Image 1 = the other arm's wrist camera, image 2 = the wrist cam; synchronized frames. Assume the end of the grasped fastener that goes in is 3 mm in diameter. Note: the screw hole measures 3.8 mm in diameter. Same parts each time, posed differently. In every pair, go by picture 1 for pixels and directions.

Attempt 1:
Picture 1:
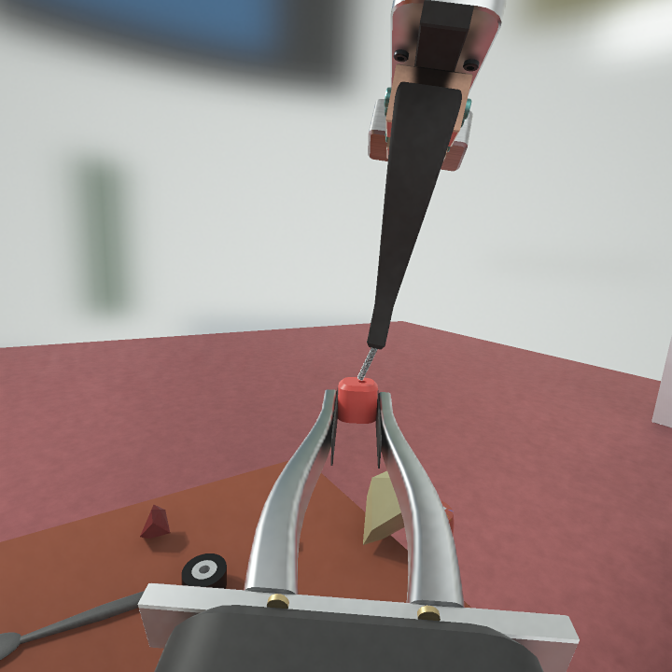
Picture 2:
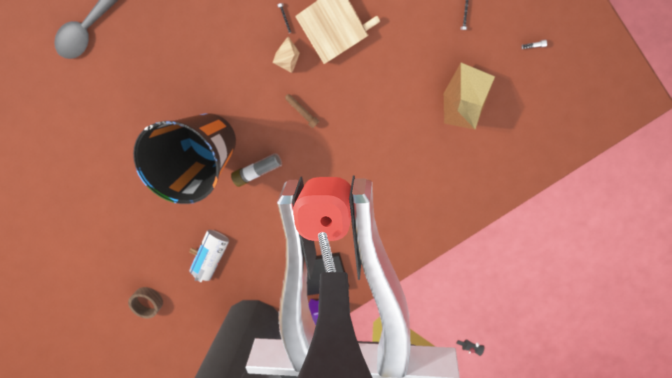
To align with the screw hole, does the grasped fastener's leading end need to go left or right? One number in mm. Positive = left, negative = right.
-1.1
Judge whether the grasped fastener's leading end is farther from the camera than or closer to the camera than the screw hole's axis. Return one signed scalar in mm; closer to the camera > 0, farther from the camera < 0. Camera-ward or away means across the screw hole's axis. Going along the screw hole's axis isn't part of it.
3.3
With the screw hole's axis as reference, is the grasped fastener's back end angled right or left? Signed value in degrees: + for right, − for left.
18
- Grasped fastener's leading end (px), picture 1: [360, 378]
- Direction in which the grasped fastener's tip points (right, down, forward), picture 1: [-0.31, 0.78, 0.55]

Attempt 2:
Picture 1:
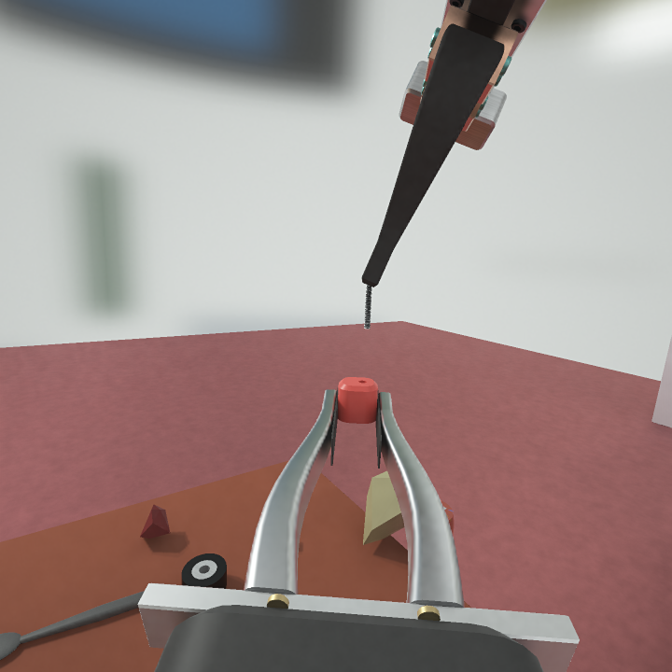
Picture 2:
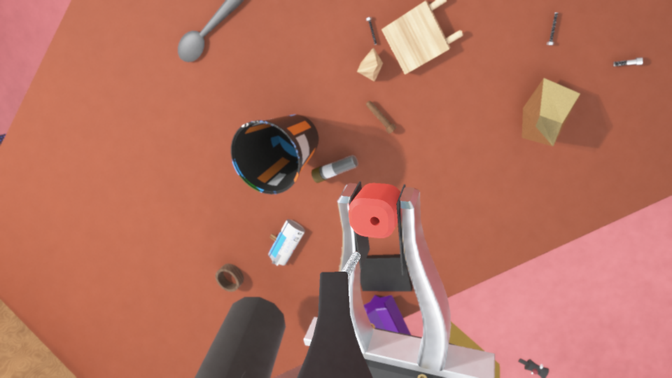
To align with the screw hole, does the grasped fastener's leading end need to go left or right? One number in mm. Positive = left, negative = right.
0.9
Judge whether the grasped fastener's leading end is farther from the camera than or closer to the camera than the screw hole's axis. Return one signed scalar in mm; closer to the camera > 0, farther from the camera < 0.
-0.4
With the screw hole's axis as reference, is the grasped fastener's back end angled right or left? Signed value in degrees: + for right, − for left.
0
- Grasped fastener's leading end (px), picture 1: [367, 328]
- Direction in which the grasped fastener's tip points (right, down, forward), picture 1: [-0.03, 0.98, 0.20]

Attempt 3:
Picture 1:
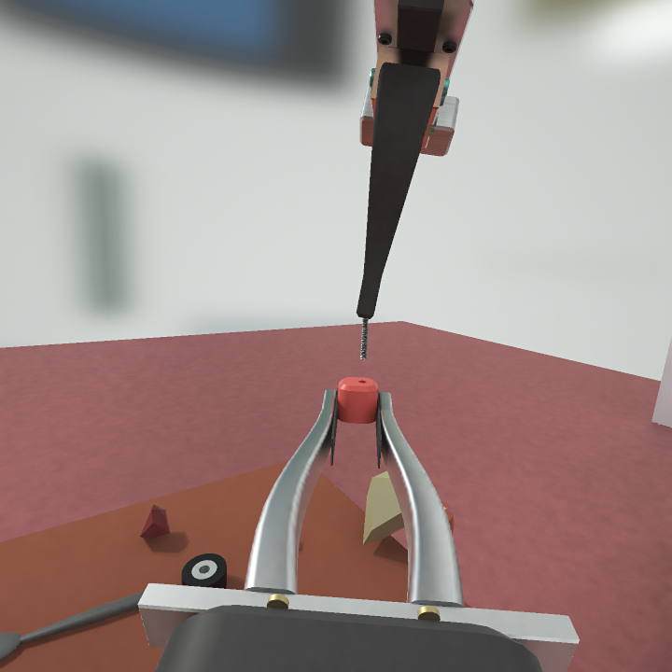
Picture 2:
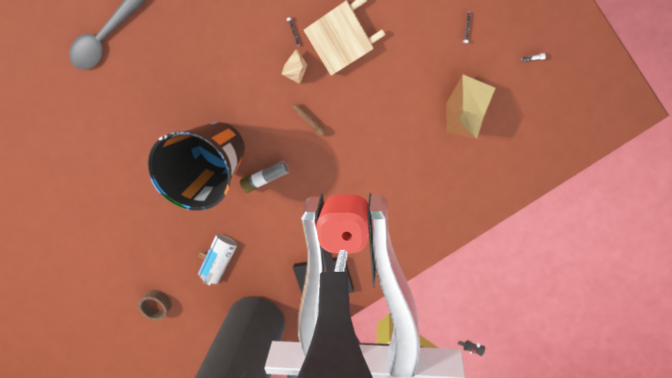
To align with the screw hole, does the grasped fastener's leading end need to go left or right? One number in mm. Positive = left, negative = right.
0.0
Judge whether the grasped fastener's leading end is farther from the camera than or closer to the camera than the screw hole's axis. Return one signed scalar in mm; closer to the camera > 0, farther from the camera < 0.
0.0
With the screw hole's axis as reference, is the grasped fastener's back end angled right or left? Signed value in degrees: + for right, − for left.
0
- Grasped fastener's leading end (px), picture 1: [363, 359]
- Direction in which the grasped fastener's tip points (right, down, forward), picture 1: [-0.03, 0.98, 0.20]
